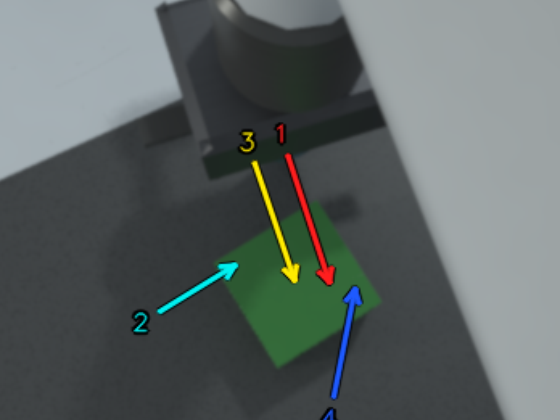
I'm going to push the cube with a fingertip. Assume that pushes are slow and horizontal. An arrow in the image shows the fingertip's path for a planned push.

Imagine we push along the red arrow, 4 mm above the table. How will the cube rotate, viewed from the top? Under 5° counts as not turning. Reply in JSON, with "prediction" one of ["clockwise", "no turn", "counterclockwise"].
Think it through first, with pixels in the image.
The push goes from (287, 155) to (329, 282).
In the image, it goes mostly down.
The center of mass is at (296, 288). Projected to the push's height, it's at (295, 293).
The push's line passes right of the center of mass.
Pushing down, right of the center of mass, turns it clockwise.
Answer: {"prediction": "clockwise"}
